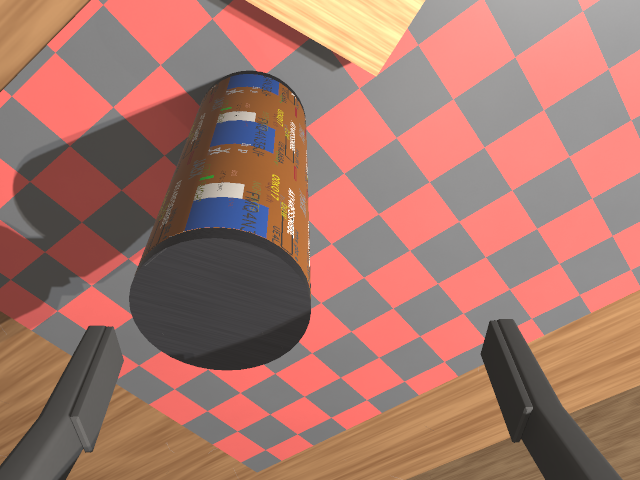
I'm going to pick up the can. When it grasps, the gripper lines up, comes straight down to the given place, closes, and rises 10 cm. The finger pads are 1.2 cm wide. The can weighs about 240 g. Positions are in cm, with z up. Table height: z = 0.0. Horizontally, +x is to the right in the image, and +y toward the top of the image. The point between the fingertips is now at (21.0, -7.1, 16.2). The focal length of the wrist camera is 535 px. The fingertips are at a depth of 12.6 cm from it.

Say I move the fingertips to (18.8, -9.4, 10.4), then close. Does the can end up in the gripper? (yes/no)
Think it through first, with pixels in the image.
Open fingertips: (115, 265) and (363, 262)
Their height above the table: 10.4 cm
Way in: clear.
The fingers overlap it by 3.0 cm from their tips.
Width at the pads: 5.2 cm
Once gripped, the pads press on it about 5° from head-on.
Weight: about 240 g
Center of mass: (241, 193), 0.6 cm horizontally from the middle of where it's gripped
The pads can hold that.
Answer: yes

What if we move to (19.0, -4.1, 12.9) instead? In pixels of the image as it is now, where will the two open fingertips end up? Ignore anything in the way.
(46, 162) and (390, 160)

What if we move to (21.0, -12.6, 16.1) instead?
(161, 469) and (449, 462)

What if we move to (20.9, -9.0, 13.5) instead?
(156, 319) and (445, 315)

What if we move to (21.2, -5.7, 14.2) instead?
(135, 244) and (479, 241)

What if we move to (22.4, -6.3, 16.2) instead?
(173, 316) and (550, 310)

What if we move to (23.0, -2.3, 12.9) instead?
(201, 90) and (568, 89)
